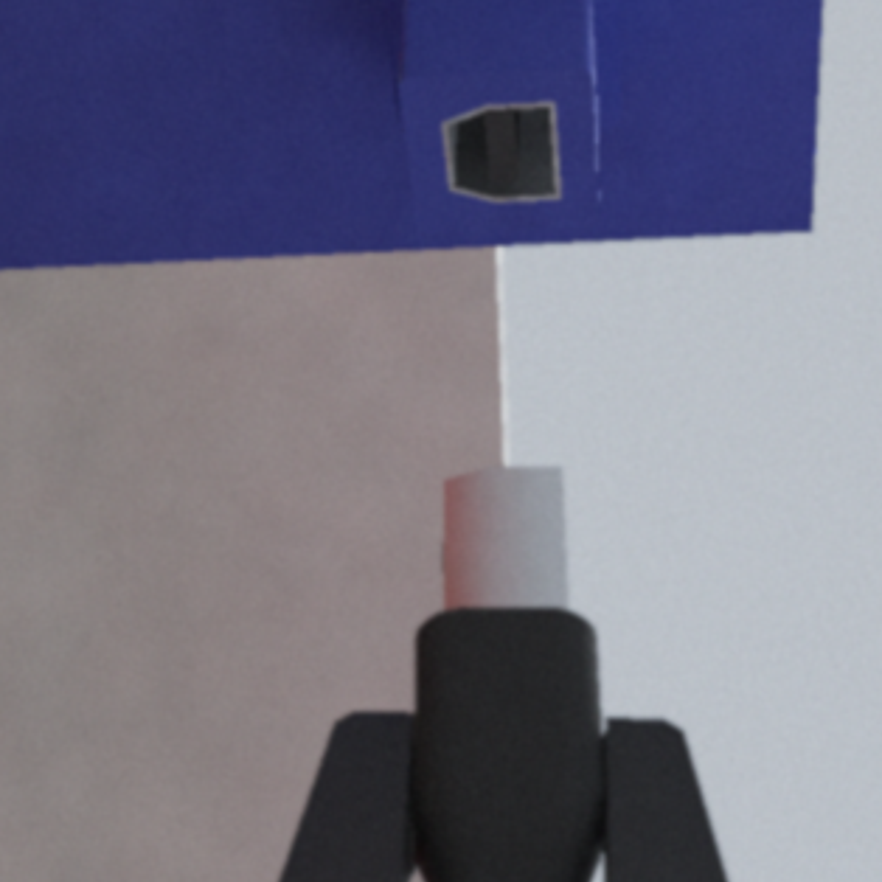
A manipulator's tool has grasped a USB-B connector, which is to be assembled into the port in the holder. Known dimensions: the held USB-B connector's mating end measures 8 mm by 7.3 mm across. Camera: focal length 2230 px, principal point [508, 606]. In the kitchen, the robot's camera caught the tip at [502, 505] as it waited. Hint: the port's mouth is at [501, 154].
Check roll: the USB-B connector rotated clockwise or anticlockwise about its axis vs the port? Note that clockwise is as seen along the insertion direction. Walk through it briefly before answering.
Across its tip, its midline runs from [443, 506] to [560, 505]
Matched to the port, that would run from [443, 509] to [560, 502]
So it's rolled about 5° clockwise
=> clockwise

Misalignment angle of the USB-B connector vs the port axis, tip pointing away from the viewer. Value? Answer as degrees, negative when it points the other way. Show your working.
Tip at [502, 505]
20 mm back along its center line: [507, 775]
If it were straight, that would be at [498, 768]
The difference has a component of 6.9 px away from the viewer
At about 10.18 px/mm, that's 6.9 / 10.18 = 0.7 mm
Its back end leans asin(0.7 / 20) = 2° that way, so its tip points toward the viewer
=> -2

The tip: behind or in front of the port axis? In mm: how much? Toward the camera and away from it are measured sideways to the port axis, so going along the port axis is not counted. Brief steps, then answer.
Tip at [502, 505], port at [501, 154]
Gap along the axis ≈ 37.5 mm
Pushed straight in, it lands at [507, 124]
Its miss has a component of 29.8 px toward the viewer
Scale that way ≈ 10.84 px/mm
Offset = 29.8 / 10.84 = 2.7 mm
=> in front, 2.7 mm

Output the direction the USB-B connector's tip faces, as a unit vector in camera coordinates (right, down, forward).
[-0.02, -0.79, 0.61]

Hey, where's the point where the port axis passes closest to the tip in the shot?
[496, 534]
